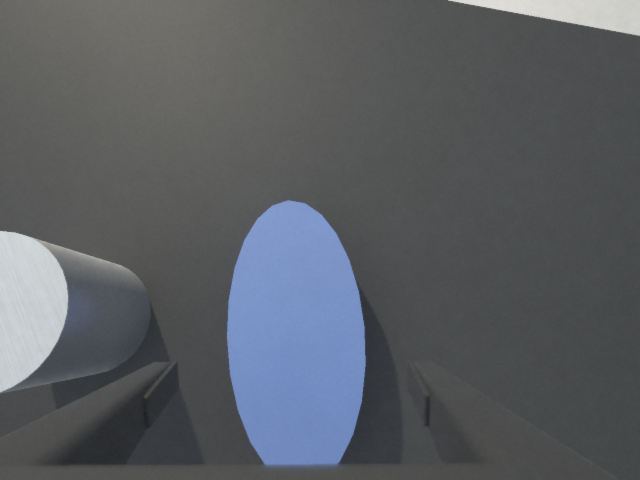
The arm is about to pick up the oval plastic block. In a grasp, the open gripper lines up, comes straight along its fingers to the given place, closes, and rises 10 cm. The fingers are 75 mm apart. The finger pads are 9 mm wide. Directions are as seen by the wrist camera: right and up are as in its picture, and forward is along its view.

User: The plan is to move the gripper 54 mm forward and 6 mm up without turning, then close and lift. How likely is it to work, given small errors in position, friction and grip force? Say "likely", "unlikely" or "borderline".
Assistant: borderline
